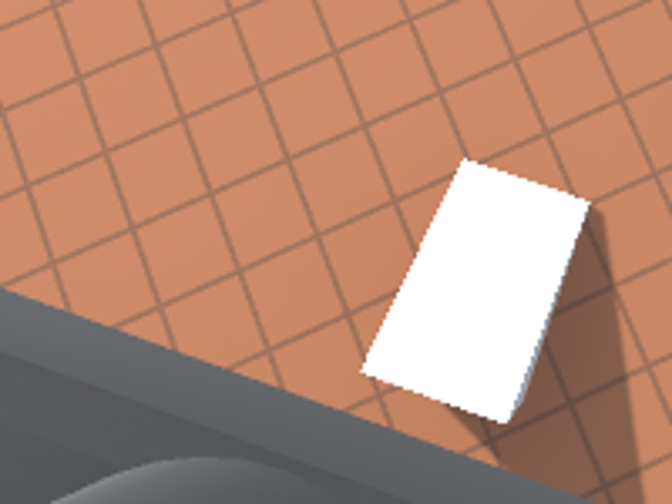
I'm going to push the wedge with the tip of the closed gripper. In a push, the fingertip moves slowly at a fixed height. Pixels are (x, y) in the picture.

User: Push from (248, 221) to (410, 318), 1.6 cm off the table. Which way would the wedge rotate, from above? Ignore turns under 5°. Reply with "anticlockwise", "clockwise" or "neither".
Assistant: anticlockwise
